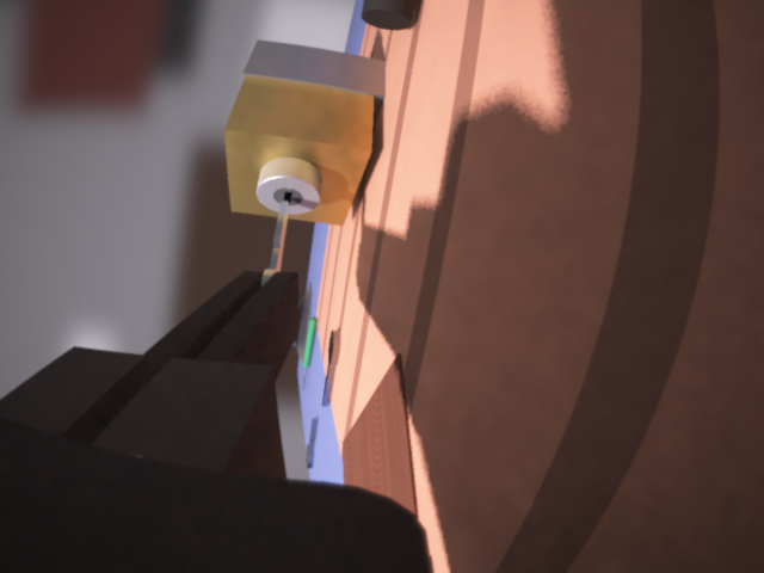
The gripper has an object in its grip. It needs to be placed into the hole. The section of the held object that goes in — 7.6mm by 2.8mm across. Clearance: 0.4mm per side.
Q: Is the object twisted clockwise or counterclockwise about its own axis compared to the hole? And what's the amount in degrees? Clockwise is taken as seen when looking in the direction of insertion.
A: Hard to tell from this view: somewhere between 11° clockwise and 18° counterclockwise. I'd look again from closer, or from another side.
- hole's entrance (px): (287, 197)
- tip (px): (284, 202)
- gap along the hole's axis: 3.4 mm
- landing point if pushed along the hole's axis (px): (285, 196)
